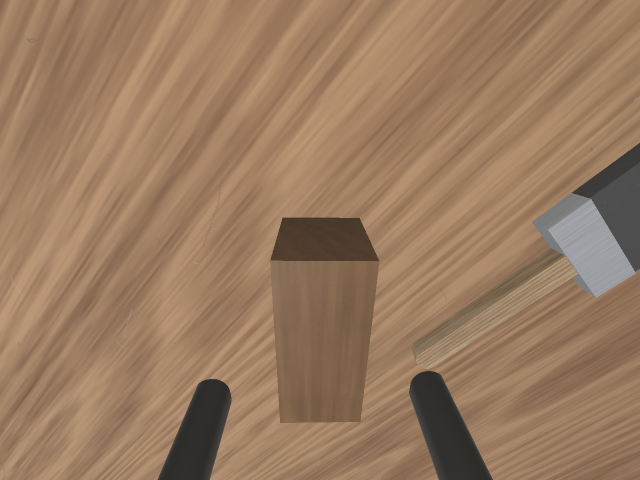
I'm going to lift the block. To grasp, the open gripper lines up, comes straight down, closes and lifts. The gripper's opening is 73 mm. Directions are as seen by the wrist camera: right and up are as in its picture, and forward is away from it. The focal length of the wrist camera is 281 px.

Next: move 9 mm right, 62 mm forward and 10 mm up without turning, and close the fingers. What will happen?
It's held firmly, and lifts cleanly.

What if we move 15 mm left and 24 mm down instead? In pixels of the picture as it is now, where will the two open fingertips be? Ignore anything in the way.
[195, 451] and [373, 444]

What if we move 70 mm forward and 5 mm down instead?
[264, 342] and [375, 338]

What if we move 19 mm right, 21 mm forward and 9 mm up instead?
[285, 349] and [434, 343]

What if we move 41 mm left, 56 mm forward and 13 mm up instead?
[193, 320] and [313, 316]
